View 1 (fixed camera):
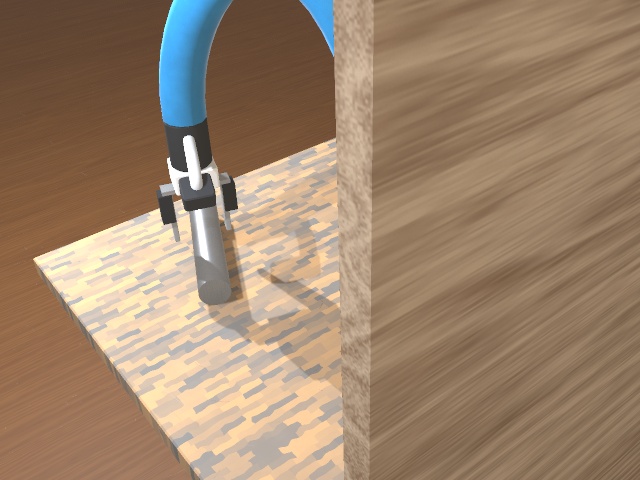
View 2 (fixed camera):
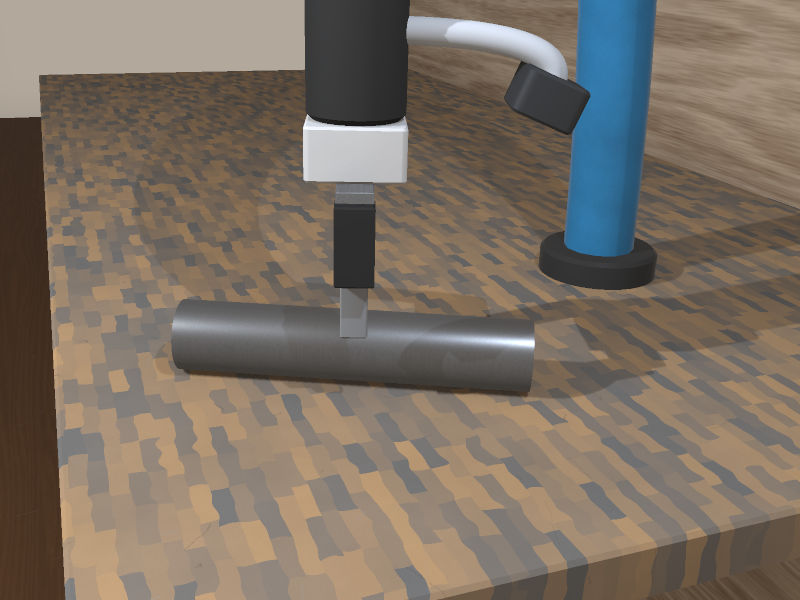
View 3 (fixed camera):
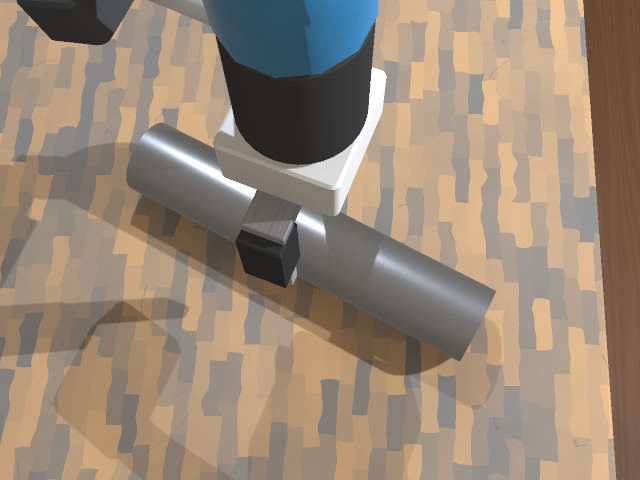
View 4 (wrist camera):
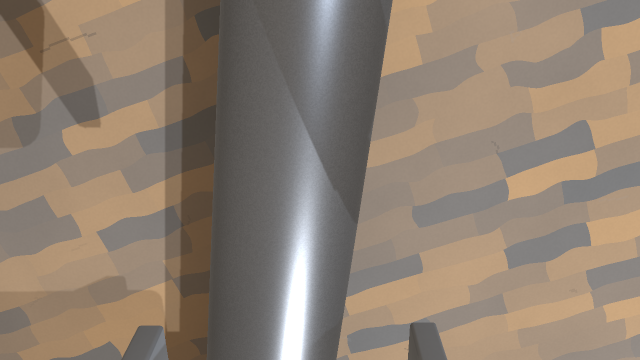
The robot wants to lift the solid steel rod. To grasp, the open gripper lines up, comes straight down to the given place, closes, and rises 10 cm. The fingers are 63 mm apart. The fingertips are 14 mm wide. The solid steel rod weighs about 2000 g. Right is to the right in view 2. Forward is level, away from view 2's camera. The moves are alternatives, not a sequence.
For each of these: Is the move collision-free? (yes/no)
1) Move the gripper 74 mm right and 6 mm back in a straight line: yes
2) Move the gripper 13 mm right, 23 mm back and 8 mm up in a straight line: yes
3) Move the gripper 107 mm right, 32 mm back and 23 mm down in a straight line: no
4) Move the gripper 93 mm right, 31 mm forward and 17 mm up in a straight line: yes
